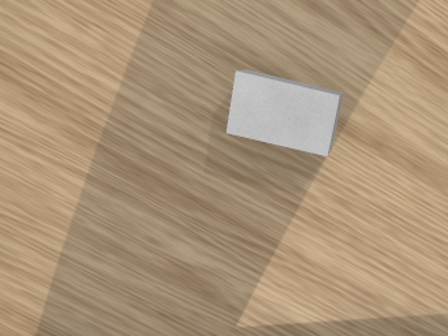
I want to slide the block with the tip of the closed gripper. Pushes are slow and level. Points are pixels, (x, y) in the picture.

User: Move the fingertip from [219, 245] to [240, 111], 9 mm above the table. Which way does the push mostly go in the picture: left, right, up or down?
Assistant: up

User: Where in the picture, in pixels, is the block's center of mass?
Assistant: [286, 112]

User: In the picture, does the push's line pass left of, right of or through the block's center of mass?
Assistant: Left of it

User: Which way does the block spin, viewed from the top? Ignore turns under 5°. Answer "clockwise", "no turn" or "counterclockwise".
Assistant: clockwise
